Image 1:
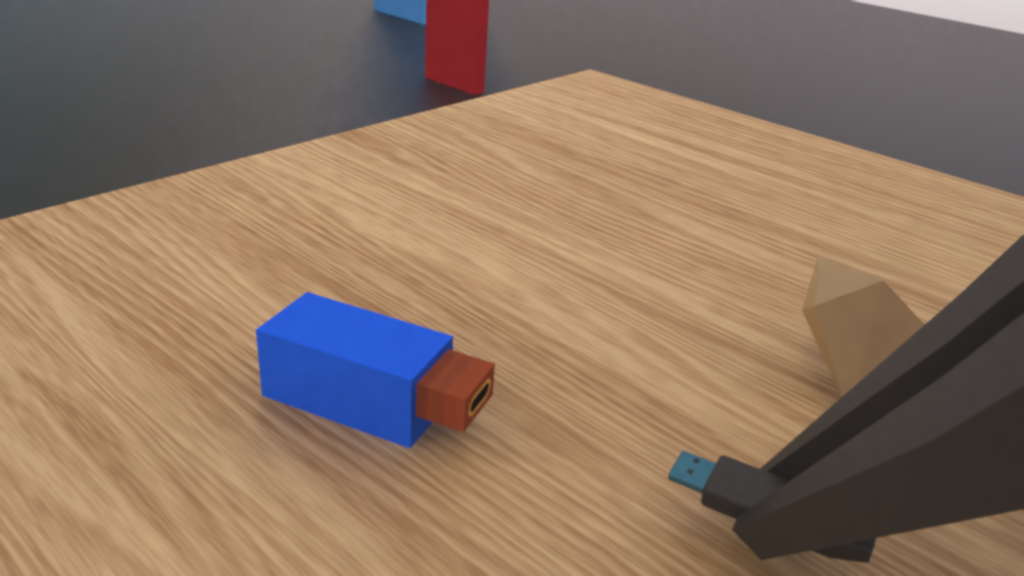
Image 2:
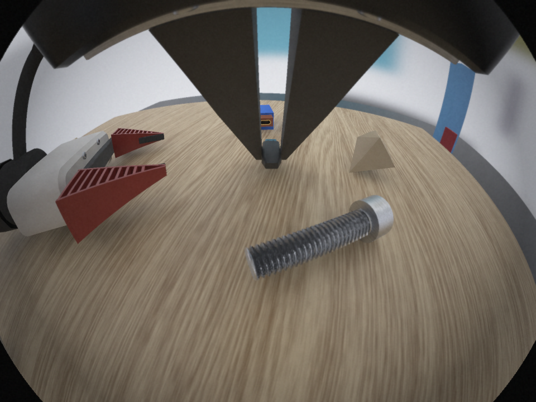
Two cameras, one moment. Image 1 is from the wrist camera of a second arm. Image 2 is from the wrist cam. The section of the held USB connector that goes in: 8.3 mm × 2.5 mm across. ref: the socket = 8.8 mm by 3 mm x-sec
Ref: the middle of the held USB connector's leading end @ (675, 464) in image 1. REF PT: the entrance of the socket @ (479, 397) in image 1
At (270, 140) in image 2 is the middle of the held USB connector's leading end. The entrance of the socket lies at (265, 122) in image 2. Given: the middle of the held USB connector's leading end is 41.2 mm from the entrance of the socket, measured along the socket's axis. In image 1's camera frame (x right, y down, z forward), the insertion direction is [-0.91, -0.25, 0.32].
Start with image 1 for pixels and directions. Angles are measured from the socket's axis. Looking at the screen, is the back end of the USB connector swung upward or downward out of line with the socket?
downward
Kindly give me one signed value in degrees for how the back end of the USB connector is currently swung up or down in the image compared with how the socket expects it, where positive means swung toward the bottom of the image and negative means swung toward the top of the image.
+3.8°
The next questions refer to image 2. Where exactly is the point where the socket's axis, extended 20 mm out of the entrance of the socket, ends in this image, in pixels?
(267, 129)
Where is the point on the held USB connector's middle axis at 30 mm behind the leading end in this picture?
(271, 160)
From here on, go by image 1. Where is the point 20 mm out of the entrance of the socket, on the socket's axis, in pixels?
(571, 427)
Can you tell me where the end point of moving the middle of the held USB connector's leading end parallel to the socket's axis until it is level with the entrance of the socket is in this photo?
(479, 400)
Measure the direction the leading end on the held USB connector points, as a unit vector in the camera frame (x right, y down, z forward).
[-0.87, -0.29, 0.40]
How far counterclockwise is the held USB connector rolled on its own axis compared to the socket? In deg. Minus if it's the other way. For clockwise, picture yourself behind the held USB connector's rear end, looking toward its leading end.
-0.3
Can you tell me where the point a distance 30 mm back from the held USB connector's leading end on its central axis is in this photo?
(837, 529)
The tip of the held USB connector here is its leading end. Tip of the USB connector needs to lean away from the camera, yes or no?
No
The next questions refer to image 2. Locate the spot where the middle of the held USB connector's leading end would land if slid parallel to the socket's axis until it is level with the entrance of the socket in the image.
(265, 123)
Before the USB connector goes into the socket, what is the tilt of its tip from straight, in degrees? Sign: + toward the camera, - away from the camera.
-1.9°
